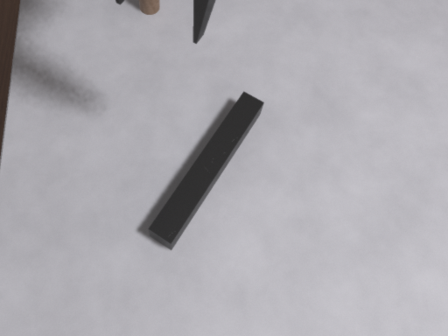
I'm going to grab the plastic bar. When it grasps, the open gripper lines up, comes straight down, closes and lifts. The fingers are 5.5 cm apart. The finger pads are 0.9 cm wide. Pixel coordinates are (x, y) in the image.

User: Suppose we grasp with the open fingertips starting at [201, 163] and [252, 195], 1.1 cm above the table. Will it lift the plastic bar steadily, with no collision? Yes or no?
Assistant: No
